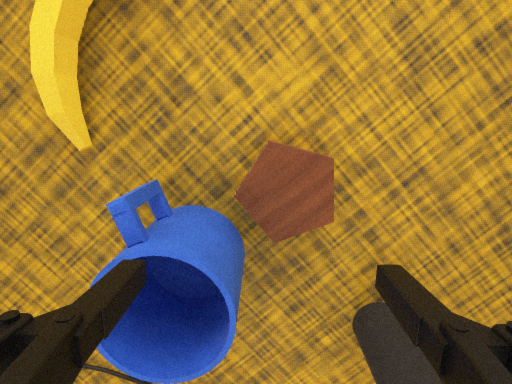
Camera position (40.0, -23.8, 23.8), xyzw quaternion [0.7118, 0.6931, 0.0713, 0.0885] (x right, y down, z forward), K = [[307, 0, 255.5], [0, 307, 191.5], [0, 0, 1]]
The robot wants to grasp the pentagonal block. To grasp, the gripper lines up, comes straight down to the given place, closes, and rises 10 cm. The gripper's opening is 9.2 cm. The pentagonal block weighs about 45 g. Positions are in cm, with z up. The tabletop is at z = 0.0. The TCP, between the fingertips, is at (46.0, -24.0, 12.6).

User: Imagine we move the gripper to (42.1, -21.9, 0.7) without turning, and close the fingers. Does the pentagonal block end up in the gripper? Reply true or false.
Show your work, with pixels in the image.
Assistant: Open fingertips: (226, 147) and (350, 149)
Their height above the table: 0.7 cm
Way in: clear.
The fingers overlap it by 1.2 cm from their tips.
They meet a corner or a slope.
That's too steep for friction to hold.
Answer: false

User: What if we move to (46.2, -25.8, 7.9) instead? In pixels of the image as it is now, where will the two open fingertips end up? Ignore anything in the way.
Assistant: (146, 235) and (312, 238)

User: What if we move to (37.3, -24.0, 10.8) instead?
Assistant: (138, 49) and (373, 51)

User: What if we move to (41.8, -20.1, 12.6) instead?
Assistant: (238, 165) and (491, 169)

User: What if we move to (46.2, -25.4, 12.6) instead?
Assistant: (113, 276) and (341, 281)

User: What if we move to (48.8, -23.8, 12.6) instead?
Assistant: (158, 332) and (377, 337)

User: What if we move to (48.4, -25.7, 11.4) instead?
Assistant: (125, 307) and (325, 312)
